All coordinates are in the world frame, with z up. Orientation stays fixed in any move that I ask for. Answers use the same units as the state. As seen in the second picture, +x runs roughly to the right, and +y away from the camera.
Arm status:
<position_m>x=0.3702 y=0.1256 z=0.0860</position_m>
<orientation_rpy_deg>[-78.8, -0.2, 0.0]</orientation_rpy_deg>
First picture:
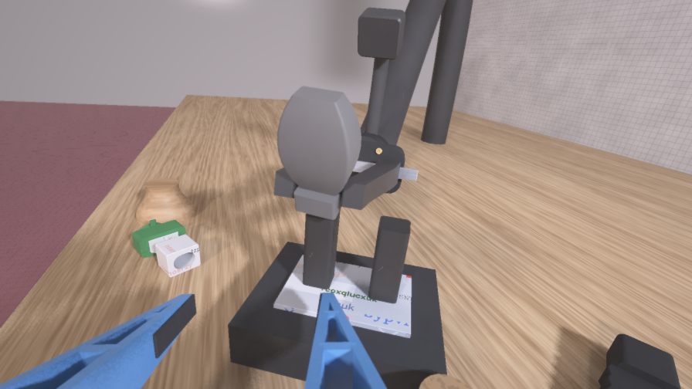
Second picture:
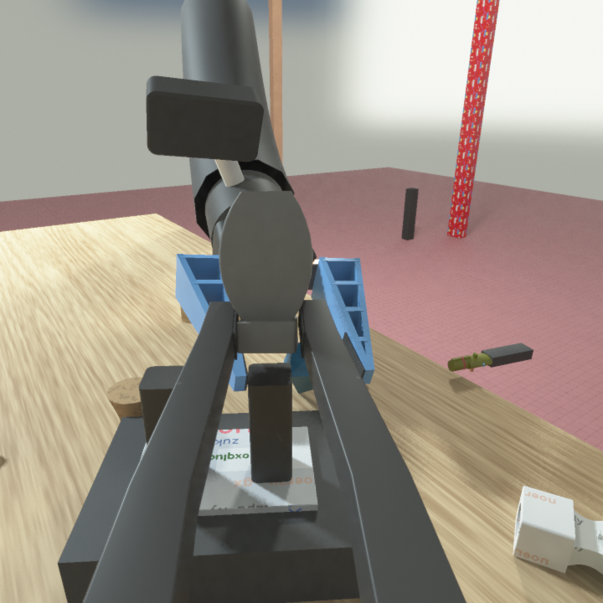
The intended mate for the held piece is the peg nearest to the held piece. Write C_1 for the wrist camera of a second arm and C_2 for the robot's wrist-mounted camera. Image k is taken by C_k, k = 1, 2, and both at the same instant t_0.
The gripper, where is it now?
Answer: x=0.3702 y=0.1256 z=0.0860
